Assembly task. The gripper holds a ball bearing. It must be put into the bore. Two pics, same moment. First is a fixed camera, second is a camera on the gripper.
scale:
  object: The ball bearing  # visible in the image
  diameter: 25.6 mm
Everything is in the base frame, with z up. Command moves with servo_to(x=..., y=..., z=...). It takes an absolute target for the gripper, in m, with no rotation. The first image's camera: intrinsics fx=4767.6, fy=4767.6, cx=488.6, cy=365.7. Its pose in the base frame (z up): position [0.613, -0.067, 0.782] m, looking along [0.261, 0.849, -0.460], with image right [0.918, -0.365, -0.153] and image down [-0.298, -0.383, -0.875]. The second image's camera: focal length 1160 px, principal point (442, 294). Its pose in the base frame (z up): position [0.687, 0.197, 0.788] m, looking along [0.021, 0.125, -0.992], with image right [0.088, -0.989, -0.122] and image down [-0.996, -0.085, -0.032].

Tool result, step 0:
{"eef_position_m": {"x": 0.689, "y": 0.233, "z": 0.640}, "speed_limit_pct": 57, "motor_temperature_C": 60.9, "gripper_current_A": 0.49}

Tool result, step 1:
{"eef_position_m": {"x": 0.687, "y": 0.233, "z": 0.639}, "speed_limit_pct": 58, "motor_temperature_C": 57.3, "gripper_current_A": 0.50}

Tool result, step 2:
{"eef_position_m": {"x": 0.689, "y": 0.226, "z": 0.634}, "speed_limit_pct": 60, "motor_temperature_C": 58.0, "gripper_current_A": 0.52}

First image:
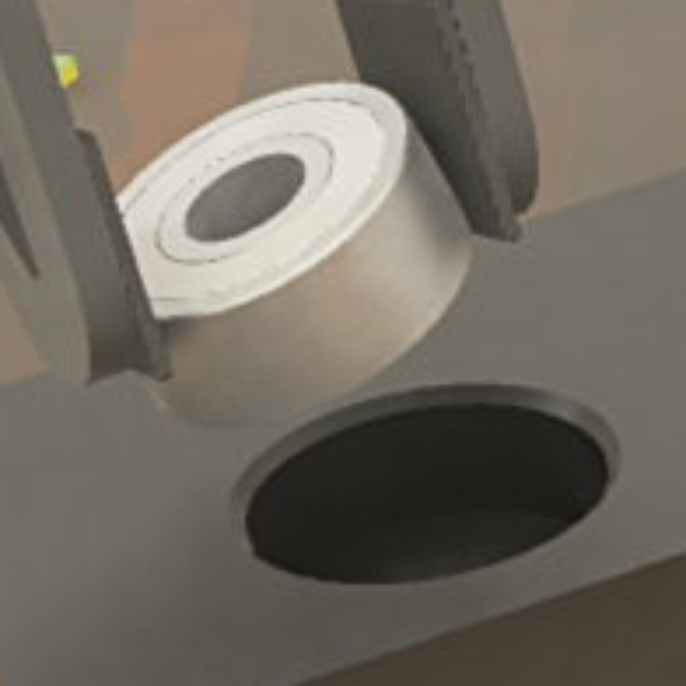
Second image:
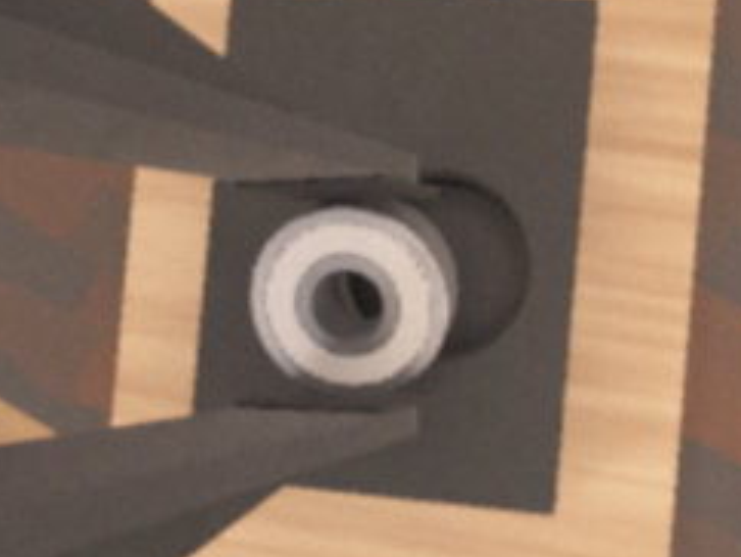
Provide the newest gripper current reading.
0.52 A
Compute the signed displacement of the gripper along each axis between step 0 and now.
{"x": 0.000, "y": -0.007, "z": -0.006}
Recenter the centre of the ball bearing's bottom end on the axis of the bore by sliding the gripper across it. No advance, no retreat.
servo_to(x=0.693, y=0.218, z=0.634)
